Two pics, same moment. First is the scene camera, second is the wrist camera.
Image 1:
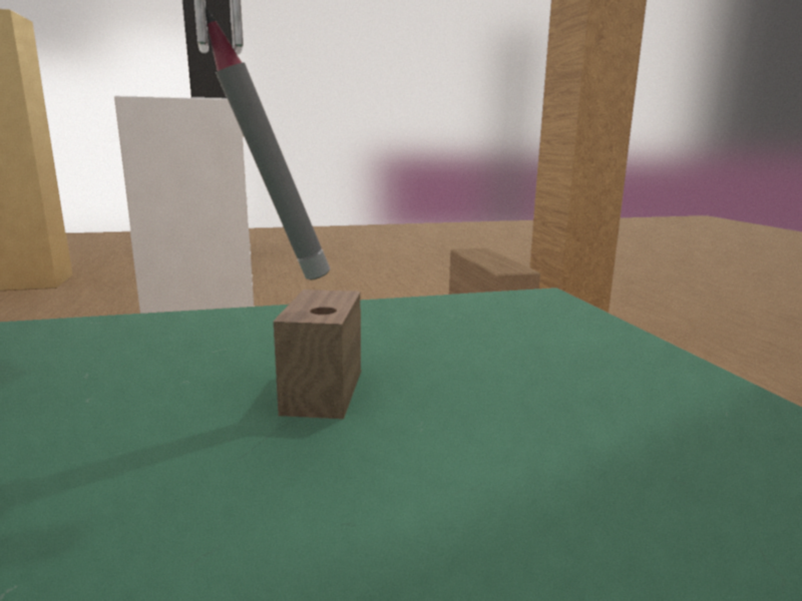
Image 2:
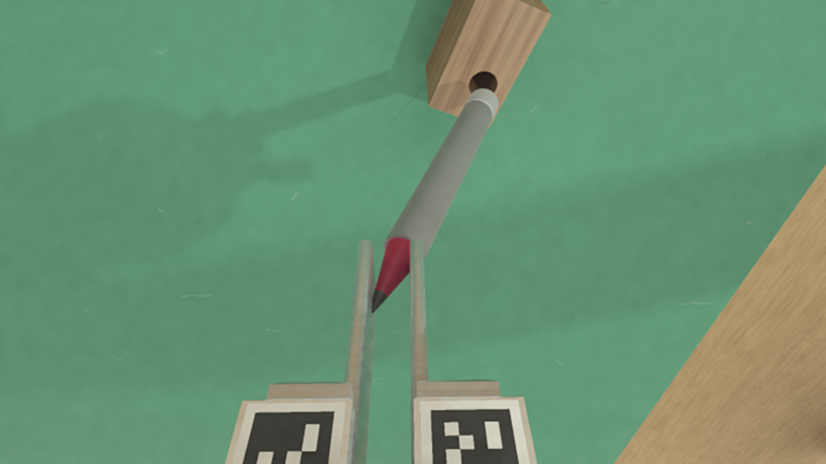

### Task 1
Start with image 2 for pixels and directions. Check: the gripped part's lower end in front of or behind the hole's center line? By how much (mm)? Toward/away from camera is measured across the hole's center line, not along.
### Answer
1.0 mm in front
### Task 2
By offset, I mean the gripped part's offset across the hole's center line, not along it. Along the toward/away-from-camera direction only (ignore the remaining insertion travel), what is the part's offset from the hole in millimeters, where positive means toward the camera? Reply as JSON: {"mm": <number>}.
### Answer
{"mm": 1.0}
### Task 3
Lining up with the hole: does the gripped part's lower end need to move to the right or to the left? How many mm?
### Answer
1.1 mm right
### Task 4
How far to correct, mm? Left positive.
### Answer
-1.1 mm
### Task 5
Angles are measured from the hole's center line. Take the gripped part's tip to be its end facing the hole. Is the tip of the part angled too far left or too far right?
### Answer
Too far right
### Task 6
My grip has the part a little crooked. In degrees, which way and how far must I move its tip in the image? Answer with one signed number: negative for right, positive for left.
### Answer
20°
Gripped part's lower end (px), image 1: (318, 275)
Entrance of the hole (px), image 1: (323, 310)
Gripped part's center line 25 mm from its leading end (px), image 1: (294, 218)
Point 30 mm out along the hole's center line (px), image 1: (321, 239)
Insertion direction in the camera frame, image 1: [-0.01, 0.96, 0.28]
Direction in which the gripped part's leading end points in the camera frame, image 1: [0.32, 0.87, 0.38]
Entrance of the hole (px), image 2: (483, 85)
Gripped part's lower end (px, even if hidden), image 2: (484, 101)
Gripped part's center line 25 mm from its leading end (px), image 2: (466, 135)
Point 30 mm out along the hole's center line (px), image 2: (493, 122)
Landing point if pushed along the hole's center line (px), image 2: (479, 83)
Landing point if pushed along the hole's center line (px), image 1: (319, 310)
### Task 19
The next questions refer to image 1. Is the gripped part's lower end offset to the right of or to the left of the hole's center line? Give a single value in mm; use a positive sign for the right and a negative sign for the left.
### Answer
-1.5
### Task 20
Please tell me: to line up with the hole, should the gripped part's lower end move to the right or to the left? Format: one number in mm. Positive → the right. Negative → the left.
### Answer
1.5
